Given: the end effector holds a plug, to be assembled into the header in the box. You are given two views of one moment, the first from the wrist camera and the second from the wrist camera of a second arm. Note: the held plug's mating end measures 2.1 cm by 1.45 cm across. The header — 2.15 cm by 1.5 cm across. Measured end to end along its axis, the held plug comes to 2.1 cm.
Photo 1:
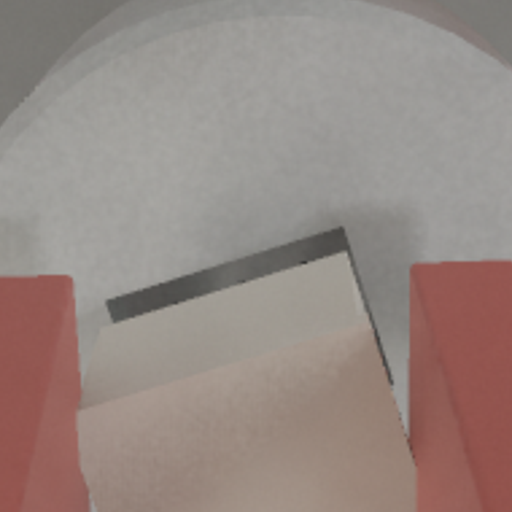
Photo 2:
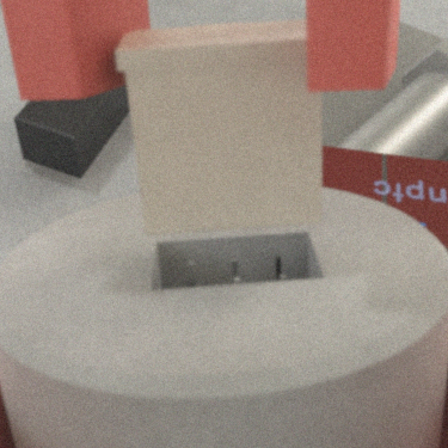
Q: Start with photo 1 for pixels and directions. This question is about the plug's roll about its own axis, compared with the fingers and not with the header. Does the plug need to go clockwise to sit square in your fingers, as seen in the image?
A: Yes
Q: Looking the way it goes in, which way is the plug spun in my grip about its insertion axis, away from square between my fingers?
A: Counterclockwise
